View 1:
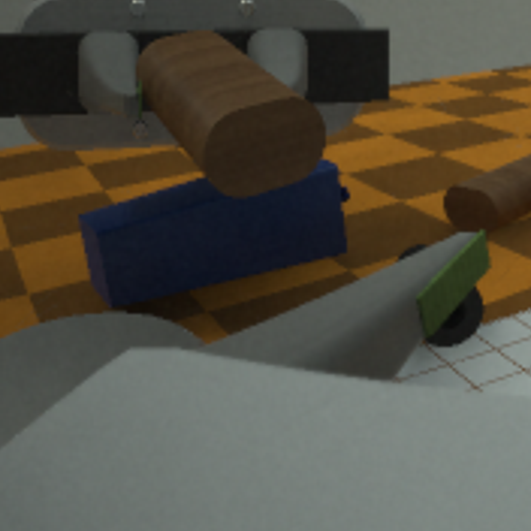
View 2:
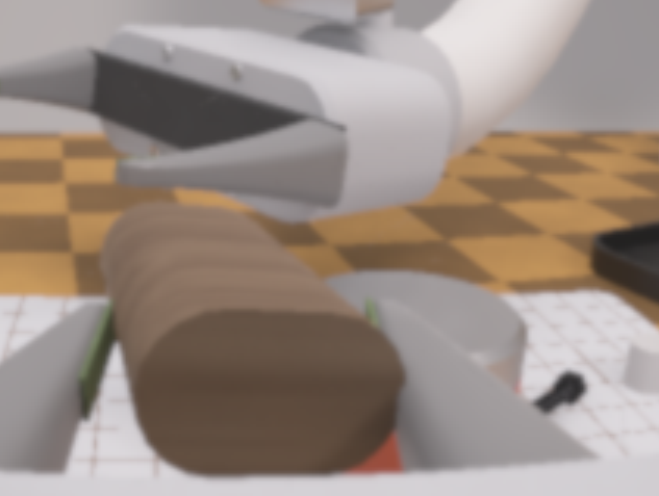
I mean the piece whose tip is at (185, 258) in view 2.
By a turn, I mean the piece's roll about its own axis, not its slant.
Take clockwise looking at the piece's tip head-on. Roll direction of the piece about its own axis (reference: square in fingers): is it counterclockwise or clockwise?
Counterclockwise
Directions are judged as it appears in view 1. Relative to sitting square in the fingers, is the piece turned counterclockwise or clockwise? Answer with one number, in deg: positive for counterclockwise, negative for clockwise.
7
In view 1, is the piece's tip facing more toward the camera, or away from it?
Toward
